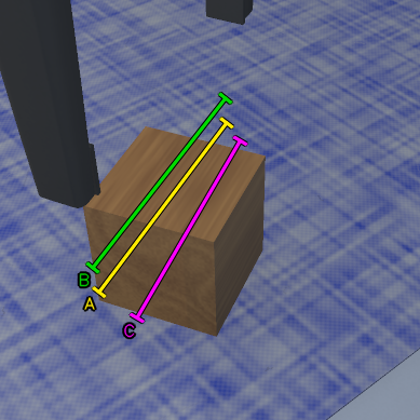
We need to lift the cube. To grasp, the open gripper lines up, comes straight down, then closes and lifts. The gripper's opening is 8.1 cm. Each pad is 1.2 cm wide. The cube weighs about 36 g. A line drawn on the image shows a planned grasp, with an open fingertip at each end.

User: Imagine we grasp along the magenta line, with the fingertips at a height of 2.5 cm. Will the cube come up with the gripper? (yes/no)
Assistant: yes
